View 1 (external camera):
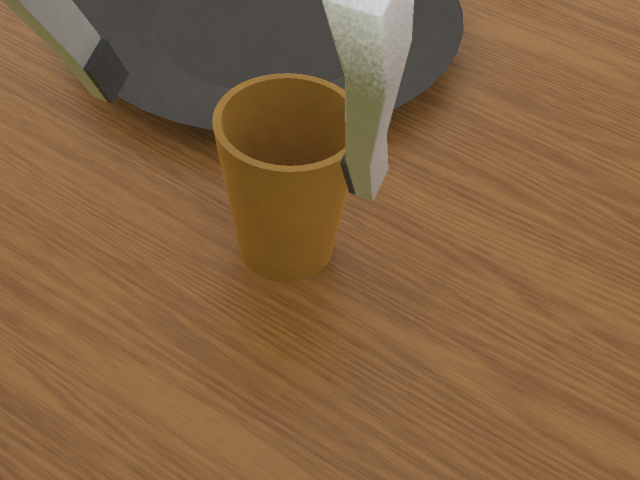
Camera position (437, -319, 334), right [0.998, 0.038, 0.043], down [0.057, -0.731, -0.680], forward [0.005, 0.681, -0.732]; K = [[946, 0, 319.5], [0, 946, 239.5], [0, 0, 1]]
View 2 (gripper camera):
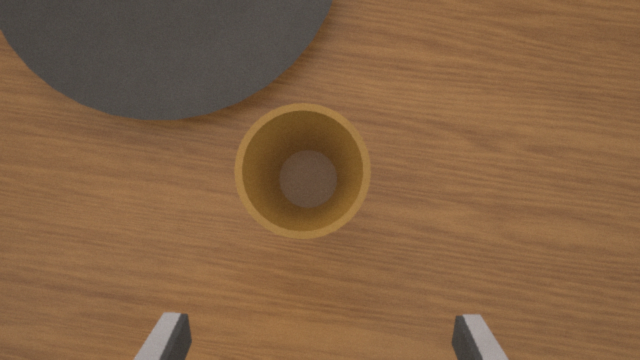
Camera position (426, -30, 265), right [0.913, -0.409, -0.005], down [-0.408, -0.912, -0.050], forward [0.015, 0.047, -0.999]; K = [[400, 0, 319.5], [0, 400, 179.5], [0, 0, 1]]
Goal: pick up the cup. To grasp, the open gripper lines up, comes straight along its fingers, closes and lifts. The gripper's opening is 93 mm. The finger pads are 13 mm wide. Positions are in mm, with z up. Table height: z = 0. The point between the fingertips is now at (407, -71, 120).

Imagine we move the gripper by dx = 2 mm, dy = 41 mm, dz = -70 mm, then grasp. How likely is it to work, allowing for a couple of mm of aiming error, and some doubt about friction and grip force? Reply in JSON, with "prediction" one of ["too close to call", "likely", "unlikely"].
{"prediction": "too close to call"}

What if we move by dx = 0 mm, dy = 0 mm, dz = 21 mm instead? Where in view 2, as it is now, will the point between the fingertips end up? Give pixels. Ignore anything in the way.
(321, 350)

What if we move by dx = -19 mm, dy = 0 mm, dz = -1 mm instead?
(273, 348)
